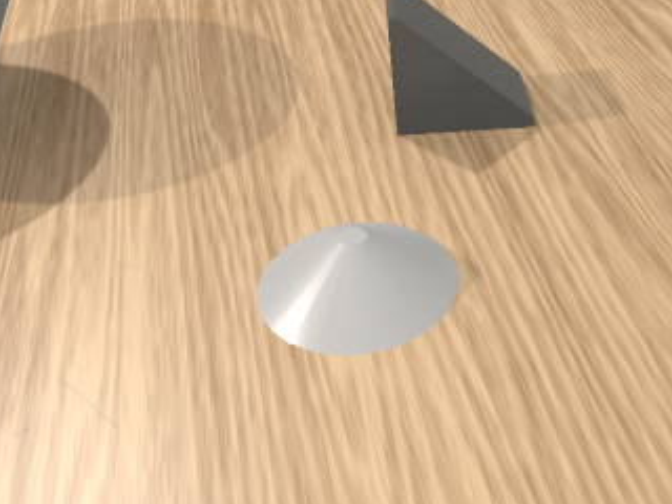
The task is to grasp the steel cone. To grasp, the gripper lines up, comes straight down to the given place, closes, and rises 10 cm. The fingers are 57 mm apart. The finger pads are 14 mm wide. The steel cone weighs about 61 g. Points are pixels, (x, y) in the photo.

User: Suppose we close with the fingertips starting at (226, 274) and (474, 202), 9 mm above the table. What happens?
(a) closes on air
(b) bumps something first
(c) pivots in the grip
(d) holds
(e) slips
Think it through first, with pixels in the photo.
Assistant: Way in: clear.
The fingers overlap it by 4 mm from their tips.
They meet a corner or a slope.
That's too steep for friction to hold.
Answer: e
